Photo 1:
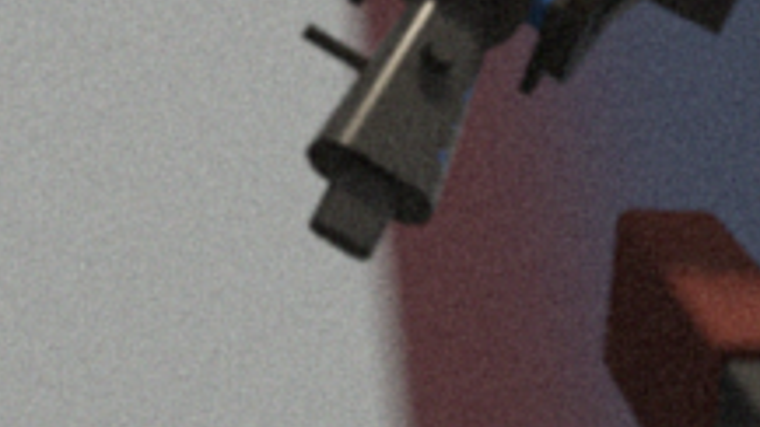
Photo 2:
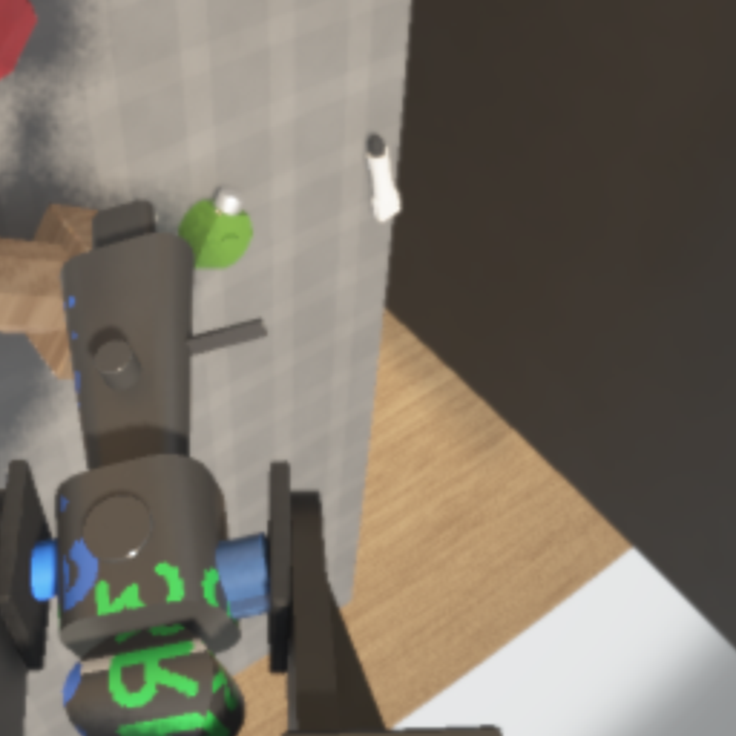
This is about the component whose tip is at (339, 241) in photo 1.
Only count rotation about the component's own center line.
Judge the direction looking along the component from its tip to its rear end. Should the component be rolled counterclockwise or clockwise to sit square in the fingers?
counterclockwise
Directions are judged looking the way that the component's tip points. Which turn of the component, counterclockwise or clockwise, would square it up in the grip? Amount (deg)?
clockwise, 15°
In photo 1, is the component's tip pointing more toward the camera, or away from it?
toward
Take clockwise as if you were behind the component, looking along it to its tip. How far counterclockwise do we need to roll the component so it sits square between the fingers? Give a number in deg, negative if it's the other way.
-15
